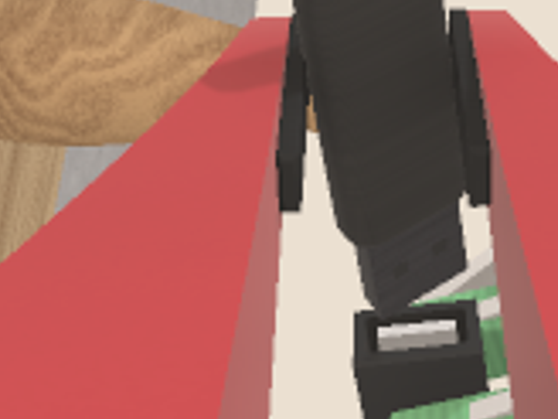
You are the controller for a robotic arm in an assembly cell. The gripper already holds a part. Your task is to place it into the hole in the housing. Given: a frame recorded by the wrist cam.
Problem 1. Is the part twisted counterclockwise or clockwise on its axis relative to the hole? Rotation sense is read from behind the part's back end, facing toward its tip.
counterclockwise
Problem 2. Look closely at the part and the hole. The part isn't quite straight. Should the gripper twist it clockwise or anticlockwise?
clockwise
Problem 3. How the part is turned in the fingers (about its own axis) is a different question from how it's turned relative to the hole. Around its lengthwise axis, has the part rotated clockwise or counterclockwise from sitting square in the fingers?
counterclockwise
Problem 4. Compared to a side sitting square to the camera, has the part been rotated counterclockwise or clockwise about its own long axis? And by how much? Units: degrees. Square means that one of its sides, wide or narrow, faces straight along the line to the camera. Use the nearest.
counterclockwise, 24°
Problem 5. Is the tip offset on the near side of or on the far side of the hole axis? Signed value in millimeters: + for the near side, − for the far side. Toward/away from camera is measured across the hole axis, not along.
1.6
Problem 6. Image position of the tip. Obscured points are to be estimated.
[416, 282]
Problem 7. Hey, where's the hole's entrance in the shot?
[415, 329]
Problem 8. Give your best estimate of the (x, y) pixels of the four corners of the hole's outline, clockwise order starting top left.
[365, 318], [465, 307], [468, 341], [364, 353]
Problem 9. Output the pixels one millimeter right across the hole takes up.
8.3
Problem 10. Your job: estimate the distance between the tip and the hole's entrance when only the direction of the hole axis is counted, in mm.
9.1 mm
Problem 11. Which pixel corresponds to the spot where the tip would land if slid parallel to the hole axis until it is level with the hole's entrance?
[426, 339]
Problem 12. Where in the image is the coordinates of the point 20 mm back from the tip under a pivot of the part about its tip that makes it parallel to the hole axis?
[394, 148]
